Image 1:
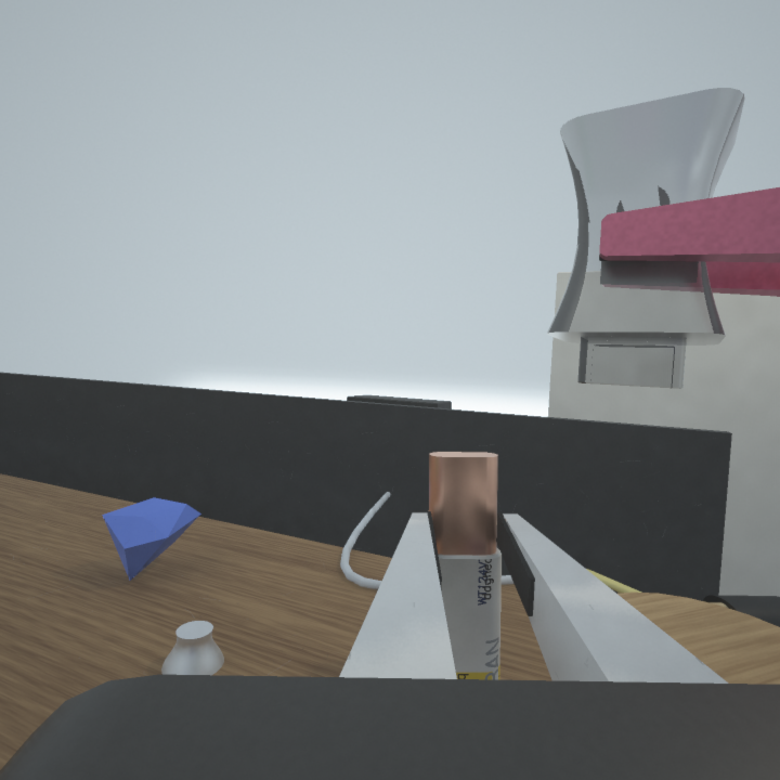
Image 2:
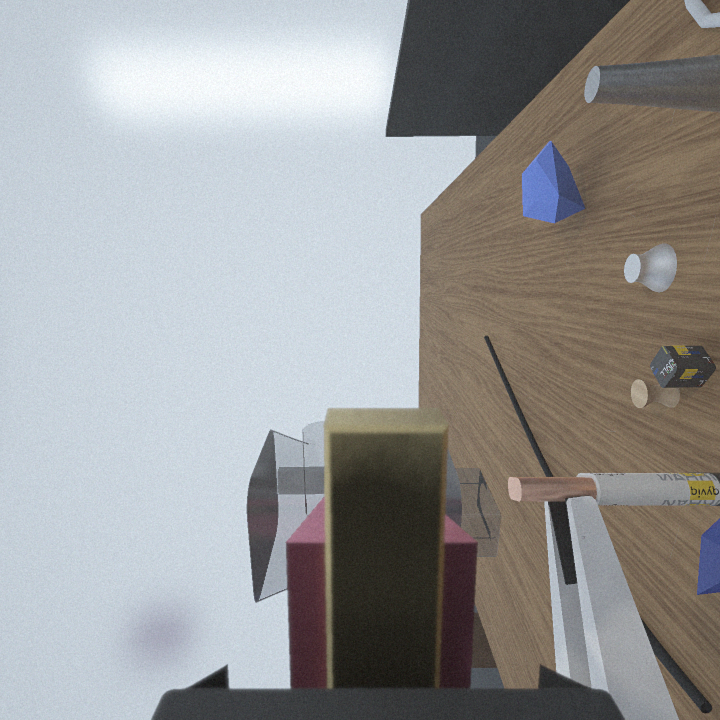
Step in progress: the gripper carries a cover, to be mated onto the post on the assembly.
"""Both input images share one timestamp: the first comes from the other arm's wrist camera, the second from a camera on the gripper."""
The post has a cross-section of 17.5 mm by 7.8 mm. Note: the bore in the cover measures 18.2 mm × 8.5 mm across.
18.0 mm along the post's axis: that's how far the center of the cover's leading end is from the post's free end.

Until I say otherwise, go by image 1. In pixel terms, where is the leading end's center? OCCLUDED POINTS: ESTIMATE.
(629, 385)
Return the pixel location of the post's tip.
(463, 454)
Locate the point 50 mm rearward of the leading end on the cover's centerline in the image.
(644, 181)
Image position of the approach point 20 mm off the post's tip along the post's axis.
(464, 376)
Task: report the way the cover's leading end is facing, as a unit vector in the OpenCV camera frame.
[-0.06, 1.00, 0.04]
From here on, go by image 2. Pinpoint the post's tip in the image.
(514, 488)
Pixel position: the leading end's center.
(487, 509)
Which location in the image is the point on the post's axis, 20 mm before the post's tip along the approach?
(457, 488)
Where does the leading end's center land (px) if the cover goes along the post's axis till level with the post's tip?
(555, 509)
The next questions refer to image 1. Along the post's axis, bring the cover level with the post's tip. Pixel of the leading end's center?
(627, 458)
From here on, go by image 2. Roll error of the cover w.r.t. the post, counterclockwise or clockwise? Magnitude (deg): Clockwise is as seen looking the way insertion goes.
clockwise, 30°
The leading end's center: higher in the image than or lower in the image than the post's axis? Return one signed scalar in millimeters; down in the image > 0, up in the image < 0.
+6.1
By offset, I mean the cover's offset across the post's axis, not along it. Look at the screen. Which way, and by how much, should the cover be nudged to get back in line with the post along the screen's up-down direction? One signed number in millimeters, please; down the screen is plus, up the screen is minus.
-6.1 mm
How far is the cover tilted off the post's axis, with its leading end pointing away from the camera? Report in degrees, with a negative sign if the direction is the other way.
+3
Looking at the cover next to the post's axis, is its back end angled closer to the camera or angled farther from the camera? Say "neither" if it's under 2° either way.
closer
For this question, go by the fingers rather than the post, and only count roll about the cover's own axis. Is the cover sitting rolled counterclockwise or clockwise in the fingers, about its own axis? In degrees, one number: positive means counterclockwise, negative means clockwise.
-7
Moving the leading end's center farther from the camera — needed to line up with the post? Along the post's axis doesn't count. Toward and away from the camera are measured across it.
yes
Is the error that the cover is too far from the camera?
No
